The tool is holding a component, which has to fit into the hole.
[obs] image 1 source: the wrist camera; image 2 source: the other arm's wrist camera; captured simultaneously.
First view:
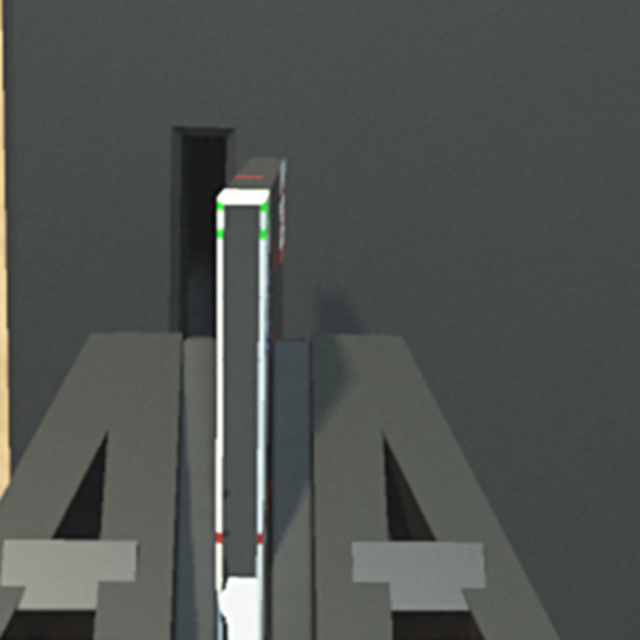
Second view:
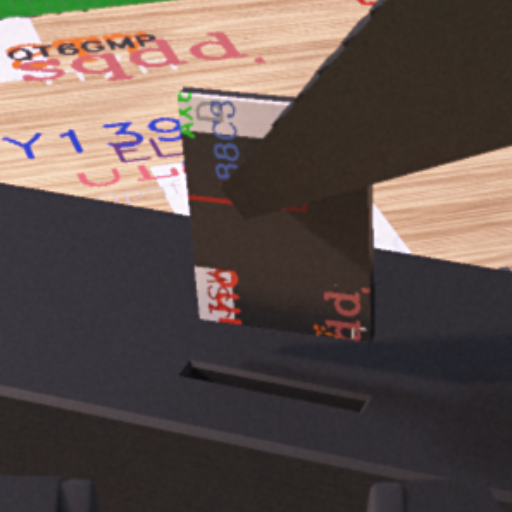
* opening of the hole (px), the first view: (200, 323)
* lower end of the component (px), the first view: (266, 348)
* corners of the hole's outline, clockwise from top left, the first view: (180, 136), (226, 137), (220, 500), (176, 499)
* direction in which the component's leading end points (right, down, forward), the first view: [0.01, -0.23, 0.97]
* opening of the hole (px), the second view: (274, 385)
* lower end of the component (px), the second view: (286, 327)
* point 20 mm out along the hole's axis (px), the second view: (274, 251)
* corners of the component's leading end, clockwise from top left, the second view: (205, 312), (375, 335), (370, 343), (200, 320)
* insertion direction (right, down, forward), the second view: [-0.01, 0.76, 0.66]
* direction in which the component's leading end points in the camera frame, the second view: [0.05, 0.75, 0.66]
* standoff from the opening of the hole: 6.5 mm
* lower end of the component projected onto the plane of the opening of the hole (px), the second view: (286, 368)
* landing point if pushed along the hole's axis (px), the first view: (266, 327)
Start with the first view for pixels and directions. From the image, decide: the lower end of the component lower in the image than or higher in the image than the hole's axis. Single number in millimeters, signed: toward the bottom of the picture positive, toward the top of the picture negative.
0.3
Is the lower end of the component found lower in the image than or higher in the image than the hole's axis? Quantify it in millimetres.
lower, 0.3 mm
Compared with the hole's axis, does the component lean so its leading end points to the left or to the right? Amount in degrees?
right, 2°
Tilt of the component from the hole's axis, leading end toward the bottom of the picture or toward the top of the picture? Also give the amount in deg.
down, 3°
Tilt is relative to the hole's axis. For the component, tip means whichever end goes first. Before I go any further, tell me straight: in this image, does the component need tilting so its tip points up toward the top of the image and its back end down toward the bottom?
Yes
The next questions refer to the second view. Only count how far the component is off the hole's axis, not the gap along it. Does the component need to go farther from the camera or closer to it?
Closer to the camera, by 4.1 mm.
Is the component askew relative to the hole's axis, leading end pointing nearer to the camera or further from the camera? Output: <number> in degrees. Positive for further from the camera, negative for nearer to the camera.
1
